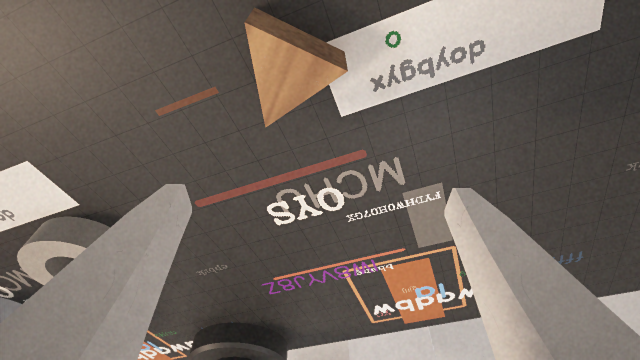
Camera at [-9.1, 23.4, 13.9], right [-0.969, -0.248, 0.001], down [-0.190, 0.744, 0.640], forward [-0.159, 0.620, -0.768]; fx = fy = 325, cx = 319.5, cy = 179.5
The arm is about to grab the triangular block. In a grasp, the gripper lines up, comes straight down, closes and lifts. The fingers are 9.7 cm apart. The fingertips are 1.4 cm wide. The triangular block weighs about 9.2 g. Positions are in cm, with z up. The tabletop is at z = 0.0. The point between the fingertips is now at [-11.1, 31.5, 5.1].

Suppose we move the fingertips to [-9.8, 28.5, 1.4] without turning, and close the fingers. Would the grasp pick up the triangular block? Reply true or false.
true
